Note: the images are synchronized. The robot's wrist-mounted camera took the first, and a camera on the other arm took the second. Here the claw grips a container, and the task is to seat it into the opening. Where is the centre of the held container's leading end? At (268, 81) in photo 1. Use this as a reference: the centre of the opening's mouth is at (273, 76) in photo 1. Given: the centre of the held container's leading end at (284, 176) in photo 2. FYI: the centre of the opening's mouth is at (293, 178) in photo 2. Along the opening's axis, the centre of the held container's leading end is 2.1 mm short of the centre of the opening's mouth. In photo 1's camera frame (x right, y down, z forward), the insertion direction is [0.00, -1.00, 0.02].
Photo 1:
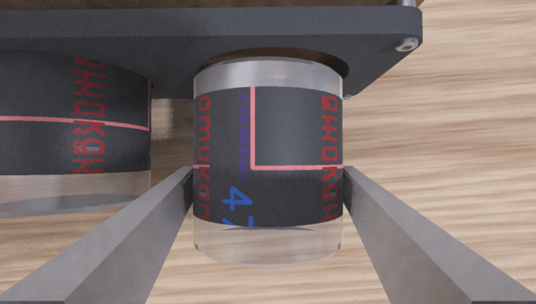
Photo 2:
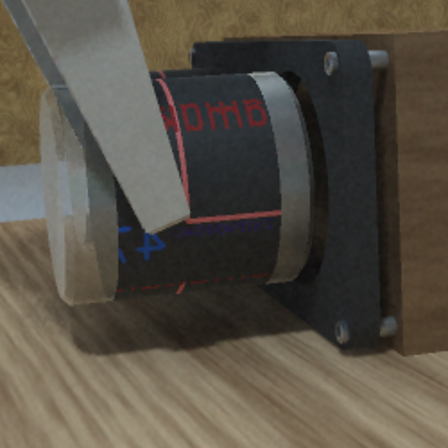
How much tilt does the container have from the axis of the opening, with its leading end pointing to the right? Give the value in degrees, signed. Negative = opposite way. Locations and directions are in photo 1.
0
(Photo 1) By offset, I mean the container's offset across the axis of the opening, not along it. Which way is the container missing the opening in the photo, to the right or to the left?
It's missing it to the left.
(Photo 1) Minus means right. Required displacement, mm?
-2.4 mm
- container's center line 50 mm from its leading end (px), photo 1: (268, 202)
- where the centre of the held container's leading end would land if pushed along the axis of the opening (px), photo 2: (291, 176)
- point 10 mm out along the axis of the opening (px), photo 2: (260, 181)
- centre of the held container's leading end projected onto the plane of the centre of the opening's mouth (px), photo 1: (268, 76)
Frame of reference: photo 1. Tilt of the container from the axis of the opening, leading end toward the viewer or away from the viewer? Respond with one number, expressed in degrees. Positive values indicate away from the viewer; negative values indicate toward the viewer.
0
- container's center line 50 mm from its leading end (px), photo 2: (110, 191)
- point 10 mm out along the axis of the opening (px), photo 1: (273, 100)
